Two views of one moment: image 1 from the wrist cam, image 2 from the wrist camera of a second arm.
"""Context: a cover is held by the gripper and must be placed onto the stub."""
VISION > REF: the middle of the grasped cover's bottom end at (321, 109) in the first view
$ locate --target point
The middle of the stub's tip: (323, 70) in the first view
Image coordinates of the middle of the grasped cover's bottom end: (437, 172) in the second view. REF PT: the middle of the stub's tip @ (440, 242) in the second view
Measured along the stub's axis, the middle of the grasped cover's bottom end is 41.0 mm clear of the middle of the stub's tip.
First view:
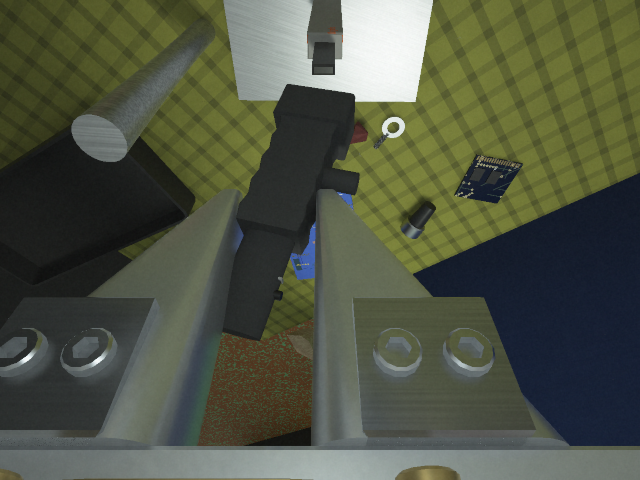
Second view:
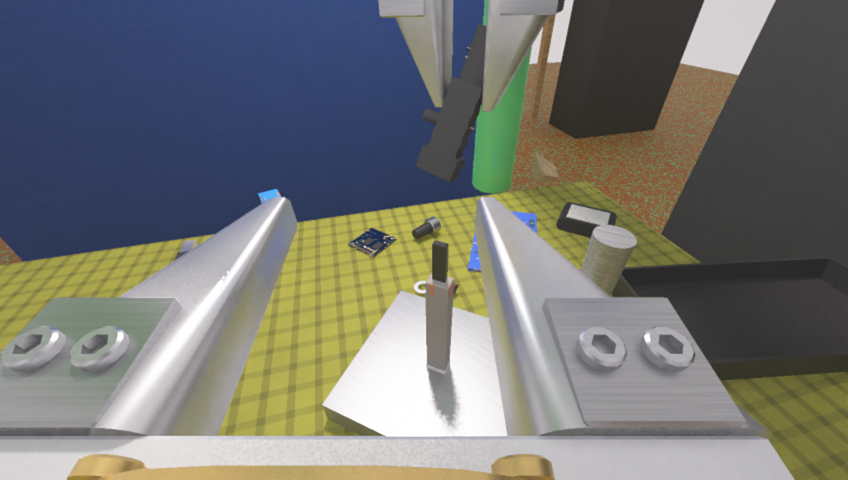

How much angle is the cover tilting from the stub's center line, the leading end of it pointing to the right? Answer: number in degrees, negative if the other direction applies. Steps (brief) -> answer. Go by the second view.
Leading end at (437, 172)
30 mm back along its center line: (463, 101)
If it were straight, that would be at (437, 99)
The difference has a component of 26.5 px to the right
At about 2.6 px/mm, that's 26.5 / 2.6 = 10.2 mm
Its tail end leans asin(10.2 / 30) = 20° that way, so its leading end points to the left
So: -20
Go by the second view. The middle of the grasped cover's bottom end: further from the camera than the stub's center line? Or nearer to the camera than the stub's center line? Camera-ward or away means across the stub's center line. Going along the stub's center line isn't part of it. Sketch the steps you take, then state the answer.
The second view: leading end at (437, 172), stub at (440, 242)
The first view: leading end at (321, 109), stub at (323, 70)
Let g be the gap along the axis, d the offset away from the second view's camera, and s the offset to the right in the second view
s ≈ -2.0 mm
In the second view it looks 30.2 mm out along the axis: 0.8 g + 0.6 d = 30.2
In the first view it looks 8.7 mm out along the axis: 0.32 g + 0.86 d + 0.4 s = 8.7
Solving: g = 40.9 mm, d = -4.2 mm
So: nearer
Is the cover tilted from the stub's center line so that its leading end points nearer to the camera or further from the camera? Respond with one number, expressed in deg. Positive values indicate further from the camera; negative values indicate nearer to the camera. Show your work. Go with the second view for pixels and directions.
If it were straight, the cover would be seen about 65° from end-on
It's seen about 77° from end-on
Its tail end leans 77 - 65 = 12° further from the camera, so its leading end points nearer to the camera
So: -12
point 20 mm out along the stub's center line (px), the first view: (322, 94)
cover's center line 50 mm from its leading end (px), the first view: (245, 299)
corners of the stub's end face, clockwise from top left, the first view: (314, 66), (332, 67), (332, 73), (314, 73)
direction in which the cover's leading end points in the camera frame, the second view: [-0.33, 0.85, 0.42]
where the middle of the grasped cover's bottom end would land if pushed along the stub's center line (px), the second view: (436, 247)
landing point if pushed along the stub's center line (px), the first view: (324, 55)
